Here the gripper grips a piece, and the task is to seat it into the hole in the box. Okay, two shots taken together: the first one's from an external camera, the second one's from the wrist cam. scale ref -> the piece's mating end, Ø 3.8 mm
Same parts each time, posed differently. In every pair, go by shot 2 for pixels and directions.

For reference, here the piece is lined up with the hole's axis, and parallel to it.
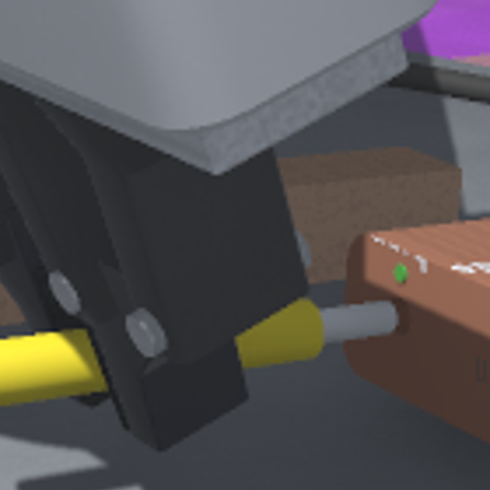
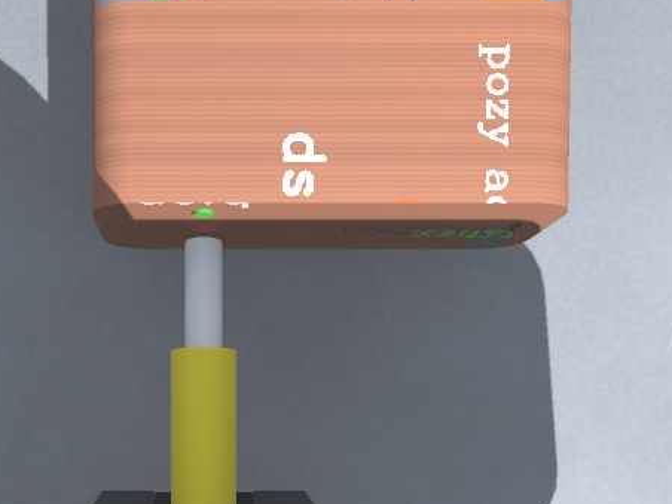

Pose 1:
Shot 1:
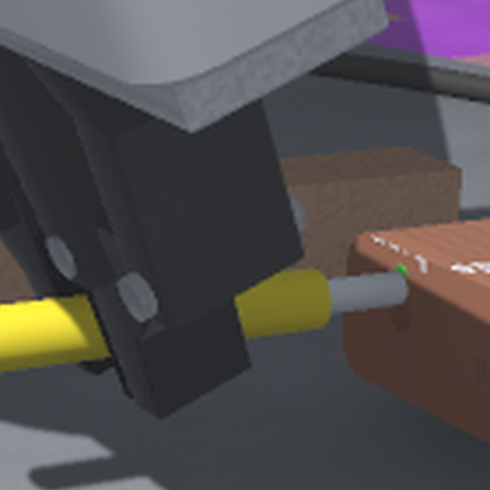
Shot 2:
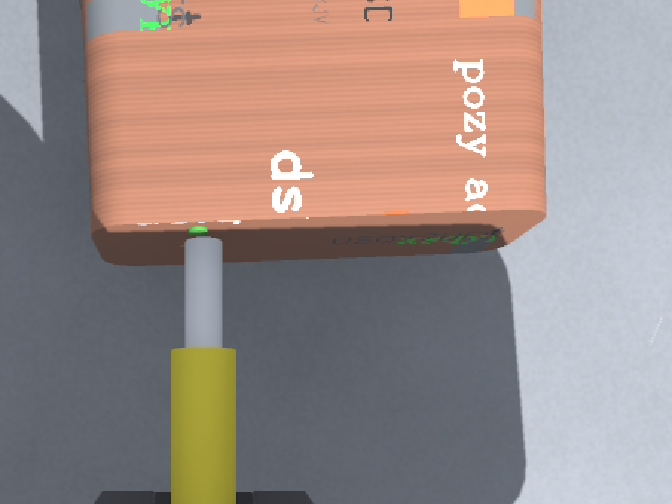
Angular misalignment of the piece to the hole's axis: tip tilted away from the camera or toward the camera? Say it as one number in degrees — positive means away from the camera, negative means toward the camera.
0
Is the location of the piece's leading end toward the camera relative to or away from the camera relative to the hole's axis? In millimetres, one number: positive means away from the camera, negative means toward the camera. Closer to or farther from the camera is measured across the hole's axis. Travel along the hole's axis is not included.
-3.6
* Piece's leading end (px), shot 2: [203, 241]
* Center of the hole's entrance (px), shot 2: [197, 242]
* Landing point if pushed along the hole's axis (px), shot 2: [203, 233]

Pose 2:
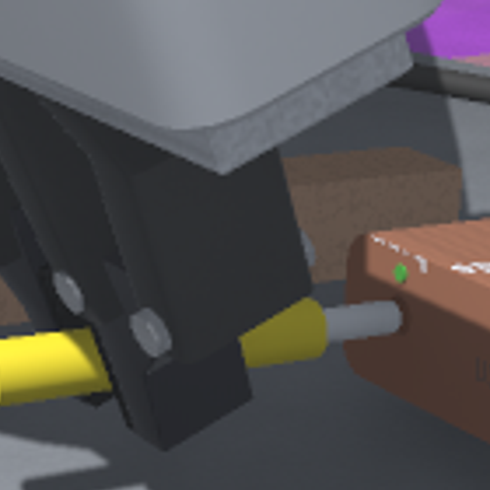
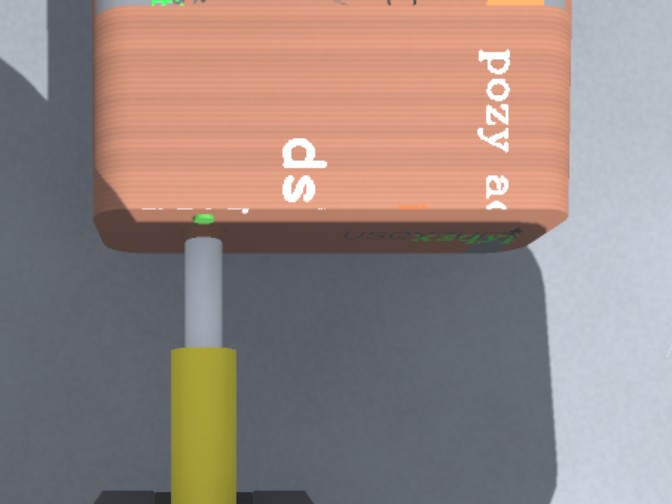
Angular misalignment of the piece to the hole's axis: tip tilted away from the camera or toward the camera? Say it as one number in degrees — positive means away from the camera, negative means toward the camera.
0
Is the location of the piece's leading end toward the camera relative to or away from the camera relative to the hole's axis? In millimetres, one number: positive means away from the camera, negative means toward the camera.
0.0
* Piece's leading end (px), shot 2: [203, 241]
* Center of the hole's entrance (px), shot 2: [203, 230]
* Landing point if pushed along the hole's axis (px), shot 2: [203, 230]

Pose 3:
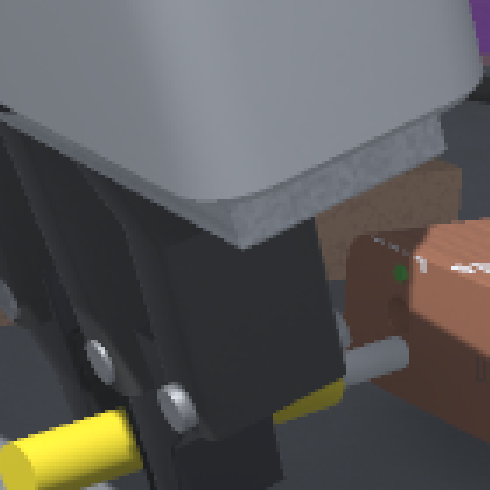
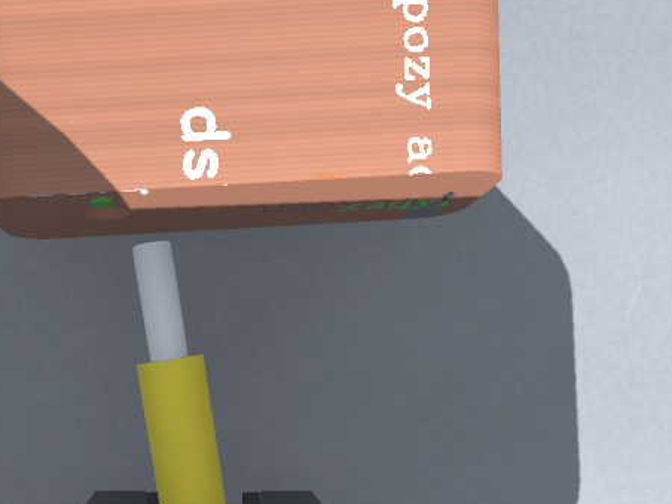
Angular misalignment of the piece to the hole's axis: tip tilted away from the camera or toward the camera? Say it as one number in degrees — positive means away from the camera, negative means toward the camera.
-5
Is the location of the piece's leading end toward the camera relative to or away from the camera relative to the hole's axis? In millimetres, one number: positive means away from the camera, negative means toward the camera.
2.7
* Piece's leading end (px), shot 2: [151, 244]
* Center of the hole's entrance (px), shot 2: [107, 213]
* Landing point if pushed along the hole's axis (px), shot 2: [149, 218]

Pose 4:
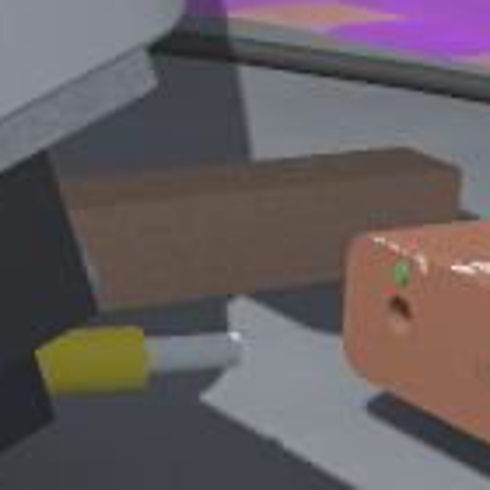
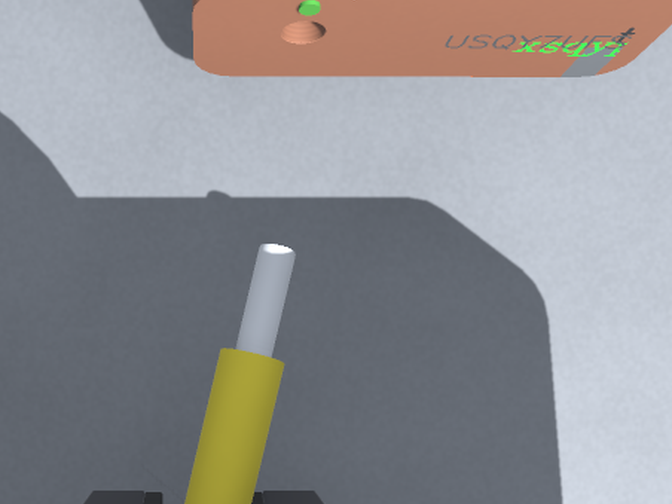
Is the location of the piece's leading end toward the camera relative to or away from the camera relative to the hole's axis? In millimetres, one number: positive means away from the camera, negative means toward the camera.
1.8
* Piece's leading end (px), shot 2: [277, 249]
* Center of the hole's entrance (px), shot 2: [303, 32]
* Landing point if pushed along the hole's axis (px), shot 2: [279, 42]

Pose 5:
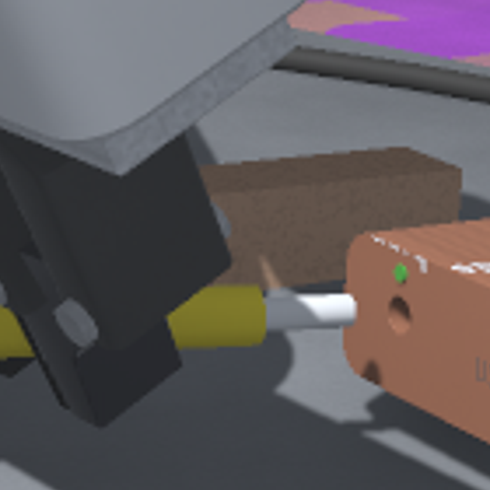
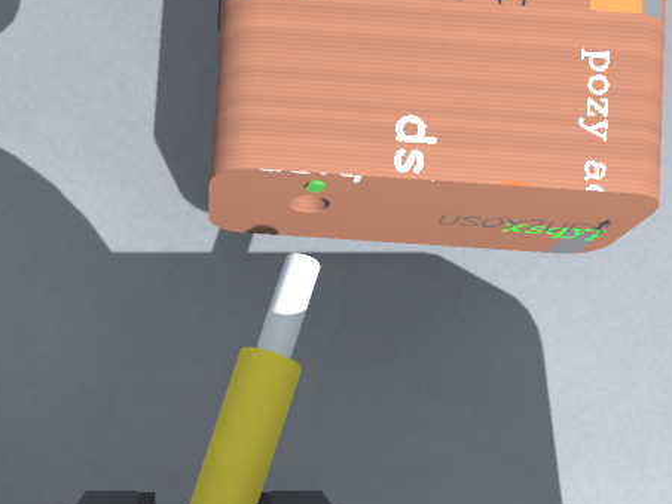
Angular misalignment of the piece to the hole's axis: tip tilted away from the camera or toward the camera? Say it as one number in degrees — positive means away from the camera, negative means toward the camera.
2
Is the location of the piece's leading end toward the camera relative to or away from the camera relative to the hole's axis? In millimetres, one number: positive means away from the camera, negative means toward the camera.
-1.3
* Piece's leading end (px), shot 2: [303, 260]
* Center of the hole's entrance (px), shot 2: [309, 204]
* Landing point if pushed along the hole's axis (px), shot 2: [307, 199]
